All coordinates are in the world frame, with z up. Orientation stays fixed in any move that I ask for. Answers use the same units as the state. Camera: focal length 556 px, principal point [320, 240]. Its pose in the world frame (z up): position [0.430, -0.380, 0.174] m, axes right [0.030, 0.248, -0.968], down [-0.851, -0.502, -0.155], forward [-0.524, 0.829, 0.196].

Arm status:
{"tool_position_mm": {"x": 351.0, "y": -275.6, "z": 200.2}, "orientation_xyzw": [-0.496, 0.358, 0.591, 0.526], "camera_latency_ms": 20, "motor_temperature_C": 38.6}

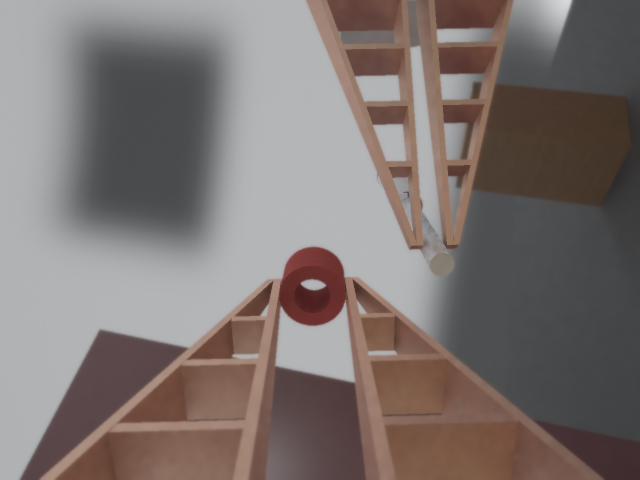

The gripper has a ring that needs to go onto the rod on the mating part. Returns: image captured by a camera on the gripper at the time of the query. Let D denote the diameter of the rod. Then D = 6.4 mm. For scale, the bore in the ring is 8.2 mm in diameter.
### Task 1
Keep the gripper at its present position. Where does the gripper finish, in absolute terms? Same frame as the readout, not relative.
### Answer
{"x": 351.0, "y": -275.6, "z": 200.2}

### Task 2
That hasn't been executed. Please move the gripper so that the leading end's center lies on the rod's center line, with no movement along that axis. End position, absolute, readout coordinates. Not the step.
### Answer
{"x": 351.9, "y": -267.0, "z": 168.7}
